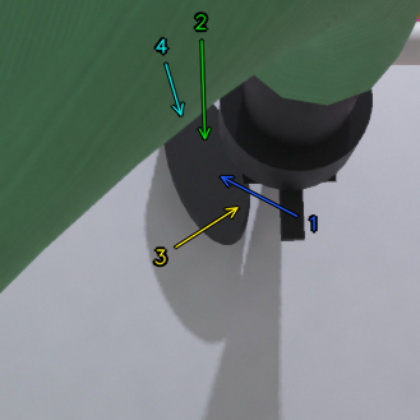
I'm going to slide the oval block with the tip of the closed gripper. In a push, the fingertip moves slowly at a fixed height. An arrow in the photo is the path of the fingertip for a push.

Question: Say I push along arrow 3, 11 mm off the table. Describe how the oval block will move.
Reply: It slides, and turns counterclockwise by about 35° (seen from above).
